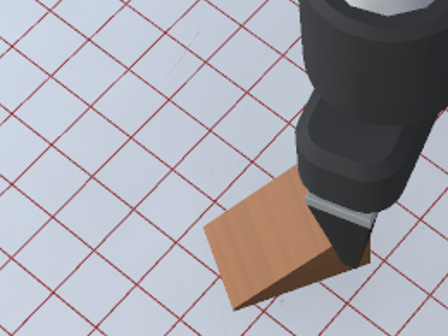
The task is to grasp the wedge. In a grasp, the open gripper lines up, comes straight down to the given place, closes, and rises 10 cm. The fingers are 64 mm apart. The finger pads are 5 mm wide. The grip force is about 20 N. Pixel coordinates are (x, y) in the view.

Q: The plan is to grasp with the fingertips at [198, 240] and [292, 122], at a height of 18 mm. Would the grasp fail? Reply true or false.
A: true
